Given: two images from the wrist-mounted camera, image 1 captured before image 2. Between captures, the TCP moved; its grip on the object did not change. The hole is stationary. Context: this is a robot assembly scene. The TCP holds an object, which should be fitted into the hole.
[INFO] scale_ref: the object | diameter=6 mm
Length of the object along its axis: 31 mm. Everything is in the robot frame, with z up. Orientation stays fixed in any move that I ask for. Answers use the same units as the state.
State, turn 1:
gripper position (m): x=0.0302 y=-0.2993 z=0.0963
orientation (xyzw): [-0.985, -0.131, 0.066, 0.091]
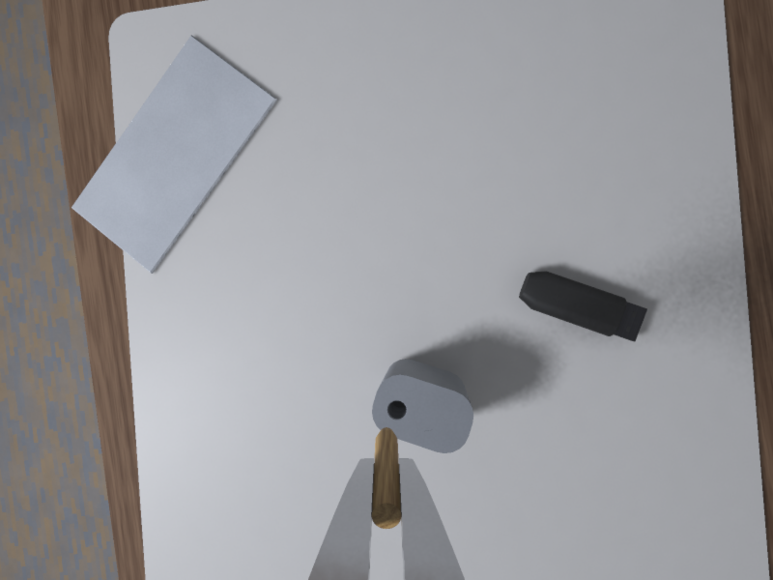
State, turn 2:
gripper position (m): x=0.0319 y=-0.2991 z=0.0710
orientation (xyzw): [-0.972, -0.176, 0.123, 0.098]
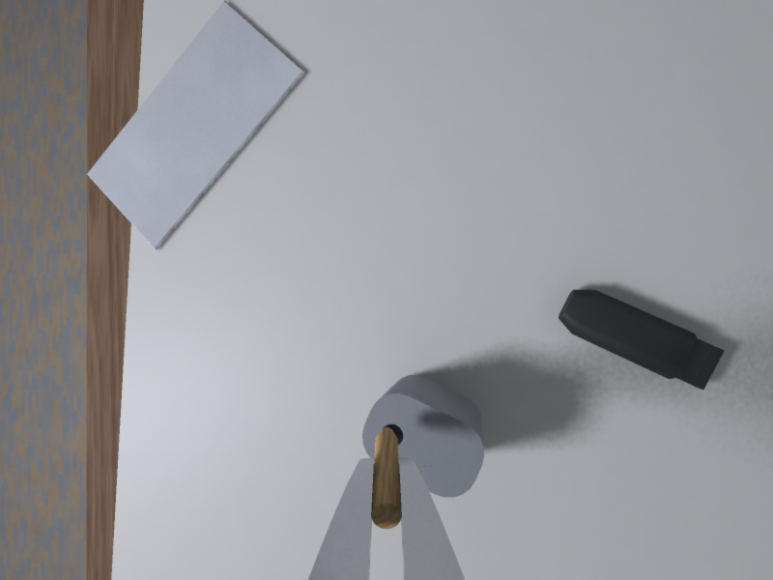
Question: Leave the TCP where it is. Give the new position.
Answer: x=0.0319 y=-0.2991 z=0.0710
